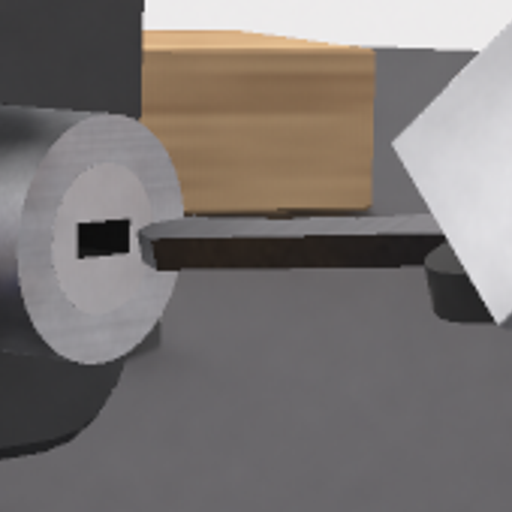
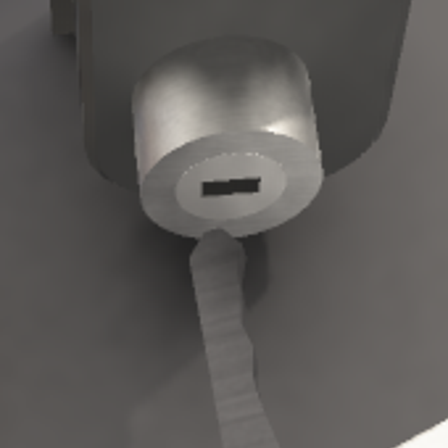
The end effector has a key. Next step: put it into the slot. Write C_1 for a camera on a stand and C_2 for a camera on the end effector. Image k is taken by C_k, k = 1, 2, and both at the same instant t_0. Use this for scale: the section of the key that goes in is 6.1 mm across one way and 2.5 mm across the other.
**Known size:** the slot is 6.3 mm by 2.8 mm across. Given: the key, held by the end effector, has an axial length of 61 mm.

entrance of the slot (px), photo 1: (103, 238)
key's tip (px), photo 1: (146, 242)
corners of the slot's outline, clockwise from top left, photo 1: (76, 223), (130, 218), (129, 253), (75, 259)
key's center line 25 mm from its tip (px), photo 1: (410, 237)
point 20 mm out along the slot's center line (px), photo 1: (297, 261)
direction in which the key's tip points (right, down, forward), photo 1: [-0.81, 0.11, 0.57]
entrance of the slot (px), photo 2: (230, 187)
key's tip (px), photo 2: (215, 236)
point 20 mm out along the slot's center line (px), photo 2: (249, 341)
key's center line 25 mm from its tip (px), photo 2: (251, 425)
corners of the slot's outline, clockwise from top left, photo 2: (202, 181), (260, 176), (259, 192), (201, 197)
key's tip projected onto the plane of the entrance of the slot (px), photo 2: (209, 186)
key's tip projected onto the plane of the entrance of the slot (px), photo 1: (83, 235)
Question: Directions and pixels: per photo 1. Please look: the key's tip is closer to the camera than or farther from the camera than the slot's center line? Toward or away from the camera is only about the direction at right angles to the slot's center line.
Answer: closer
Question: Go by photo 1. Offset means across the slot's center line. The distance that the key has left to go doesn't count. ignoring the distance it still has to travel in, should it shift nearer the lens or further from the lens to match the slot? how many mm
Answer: further from the lens, 2.3 mm
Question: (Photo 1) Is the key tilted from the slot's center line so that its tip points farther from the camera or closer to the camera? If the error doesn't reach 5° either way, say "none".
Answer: none
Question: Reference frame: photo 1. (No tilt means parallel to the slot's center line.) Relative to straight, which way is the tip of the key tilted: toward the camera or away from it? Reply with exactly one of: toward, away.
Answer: toward
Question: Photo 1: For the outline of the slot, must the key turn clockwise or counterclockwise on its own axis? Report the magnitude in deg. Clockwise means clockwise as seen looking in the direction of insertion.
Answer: clockwise, 14°
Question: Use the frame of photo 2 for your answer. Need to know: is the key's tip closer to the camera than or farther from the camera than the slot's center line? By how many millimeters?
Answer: closer, 0.6 mm
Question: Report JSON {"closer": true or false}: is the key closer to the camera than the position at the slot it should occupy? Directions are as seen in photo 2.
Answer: {"closer": true}
